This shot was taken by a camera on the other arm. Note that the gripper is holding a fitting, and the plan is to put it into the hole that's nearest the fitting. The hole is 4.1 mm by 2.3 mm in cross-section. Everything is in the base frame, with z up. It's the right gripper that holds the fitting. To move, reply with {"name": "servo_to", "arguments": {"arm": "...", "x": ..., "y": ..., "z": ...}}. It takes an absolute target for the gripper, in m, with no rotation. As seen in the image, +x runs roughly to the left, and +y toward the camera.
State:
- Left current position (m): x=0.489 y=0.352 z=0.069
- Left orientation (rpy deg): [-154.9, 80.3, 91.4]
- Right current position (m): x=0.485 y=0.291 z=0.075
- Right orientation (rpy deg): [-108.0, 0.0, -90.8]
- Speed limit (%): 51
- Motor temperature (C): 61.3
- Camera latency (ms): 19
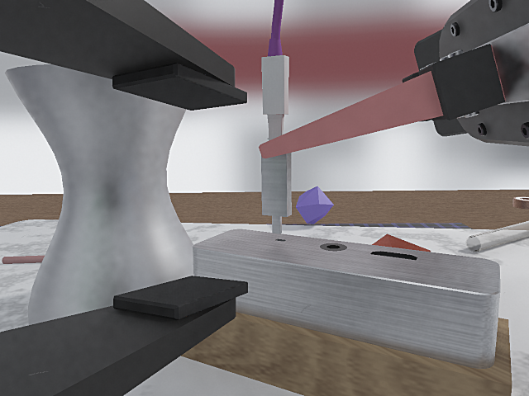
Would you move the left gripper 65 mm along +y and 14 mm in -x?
{"name": "servo_to", "arguments": {"arm": "left", "x": 0.475, "y": 0.417, "z": 0.069}}
